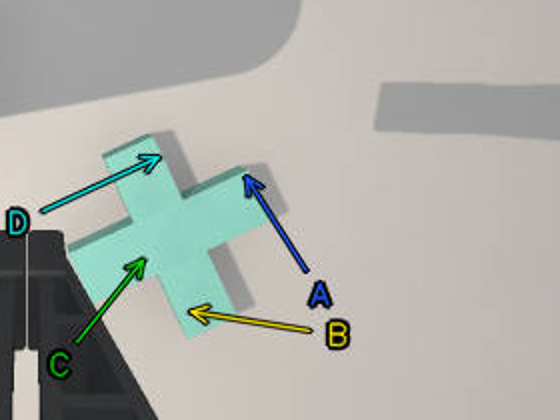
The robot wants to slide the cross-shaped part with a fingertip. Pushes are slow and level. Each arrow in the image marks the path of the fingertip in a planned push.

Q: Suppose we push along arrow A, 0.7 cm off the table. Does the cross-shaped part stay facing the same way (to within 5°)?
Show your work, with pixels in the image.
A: The push goes from (306, 270) to (246, 177).
In the image, it goes mostly up.
The center of mass is at (167, 232).
The push's line passes right of the center of mass.
Pushing up, right of the center of mass, turns it counterclockwise.
Answer: No.
